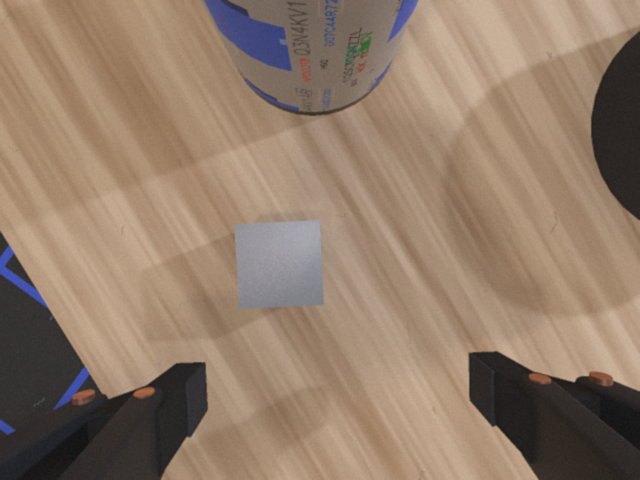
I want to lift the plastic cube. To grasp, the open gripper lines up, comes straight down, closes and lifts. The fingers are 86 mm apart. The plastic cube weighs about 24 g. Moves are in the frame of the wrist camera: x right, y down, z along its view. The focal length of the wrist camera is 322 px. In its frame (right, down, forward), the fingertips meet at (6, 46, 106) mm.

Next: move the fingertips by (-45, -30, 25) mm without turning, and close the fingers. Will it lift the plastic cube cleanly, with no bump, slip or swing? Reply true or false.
true
